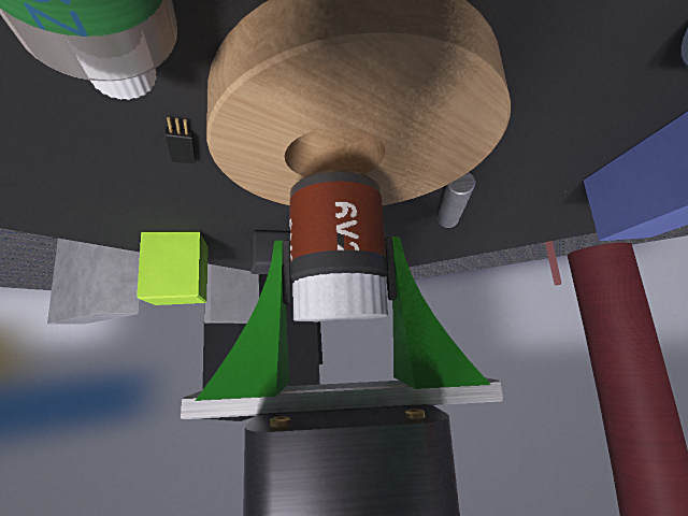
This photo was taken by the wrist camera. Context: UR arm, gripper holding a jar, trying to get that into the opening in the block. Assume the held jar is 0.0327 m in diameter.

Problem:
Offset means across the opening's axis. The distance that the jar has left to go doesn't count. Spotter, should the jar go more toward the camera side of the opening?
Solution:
Yes
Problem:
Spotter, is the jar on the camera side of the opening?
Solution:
No
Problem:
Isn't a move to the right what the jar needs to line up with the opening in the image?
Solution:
Yes
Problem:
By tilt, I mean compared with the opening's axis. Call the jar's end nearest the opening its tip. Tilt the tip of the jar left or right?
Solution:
Left
